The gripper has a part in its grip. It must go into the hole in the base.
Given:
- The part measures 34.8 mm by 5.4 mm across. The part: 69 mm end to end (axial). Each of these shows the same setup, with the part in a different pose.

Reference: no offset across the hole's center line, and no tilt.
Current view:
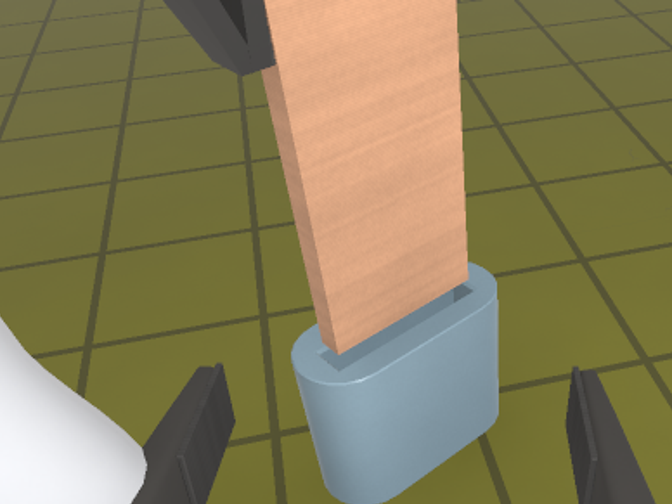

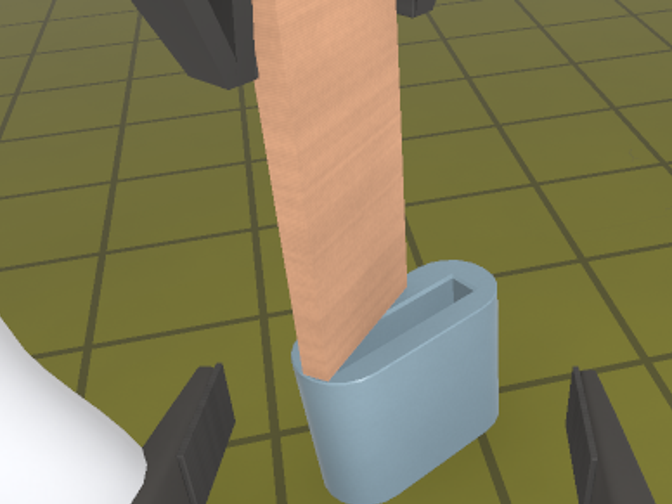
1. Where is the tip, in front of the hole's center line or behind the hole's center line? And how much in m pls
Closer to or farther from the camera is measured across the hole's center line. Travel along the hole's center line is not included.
0.0026 m in front
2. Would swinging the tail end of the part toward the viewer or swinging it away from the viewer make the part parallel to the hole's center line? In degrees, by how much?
1.3 degrees toward
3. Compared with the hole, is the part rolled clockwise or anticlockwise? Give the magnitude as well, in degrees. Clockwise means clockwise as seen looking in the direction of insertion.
24.6 degrees anticlockwise

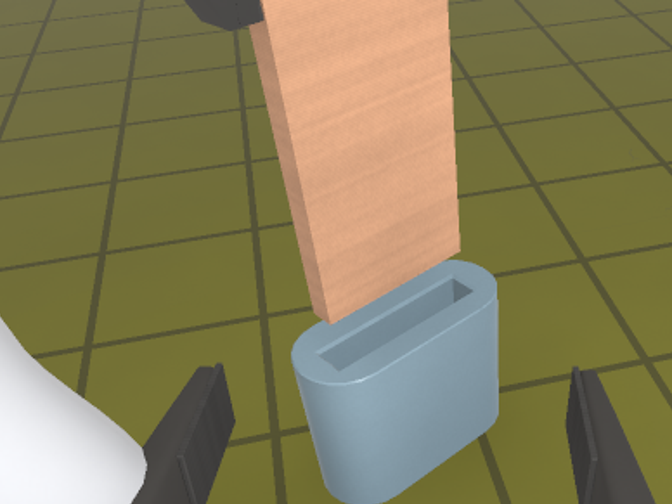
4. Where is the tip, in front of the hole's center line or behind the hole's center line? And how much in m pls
0.0039 m behind
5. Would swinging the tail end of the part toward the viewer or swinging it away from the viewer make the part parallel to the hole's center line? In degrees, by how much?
0.0 degrees
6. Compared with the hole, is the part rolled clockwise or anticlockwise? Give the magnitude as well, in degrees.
0.8 degrees anticlockwise
